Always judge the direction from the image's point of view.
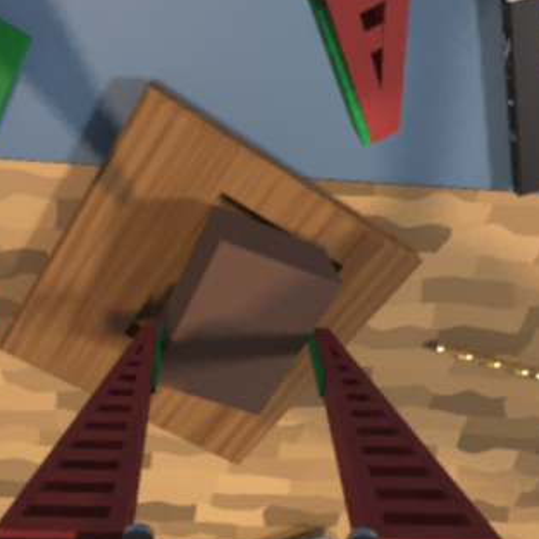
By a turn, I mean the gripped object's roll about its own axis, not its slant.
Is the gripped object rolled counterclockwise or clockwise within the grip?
Clockwise
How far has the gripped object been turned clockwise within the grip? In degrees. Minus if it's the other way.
23
